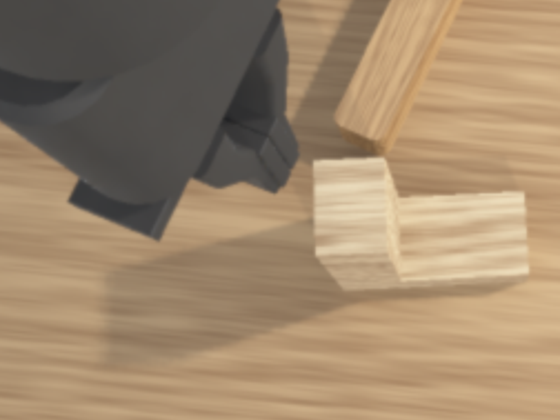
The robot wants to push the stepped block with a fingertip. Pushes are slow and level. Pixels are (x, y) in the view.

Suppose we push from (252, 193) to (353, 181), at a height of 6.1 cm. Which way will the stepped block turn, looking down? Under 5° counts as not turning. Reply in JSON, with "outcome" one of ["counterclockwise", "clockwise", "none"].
{"outcome": "clockwise"}
